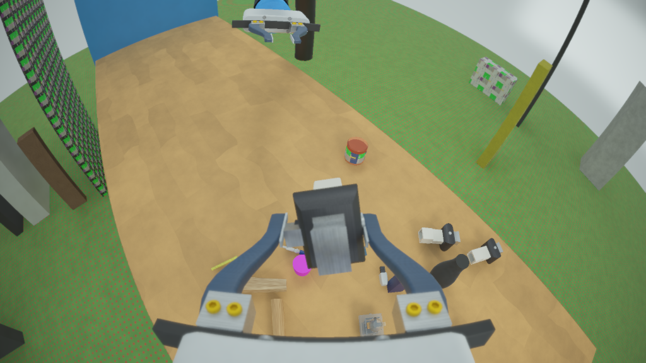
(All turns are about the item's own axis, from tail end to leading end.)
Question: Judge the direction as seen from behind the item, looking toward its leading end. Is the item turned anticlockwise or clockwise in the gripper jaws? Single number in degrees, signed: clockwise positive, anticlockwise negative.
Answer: -8.7
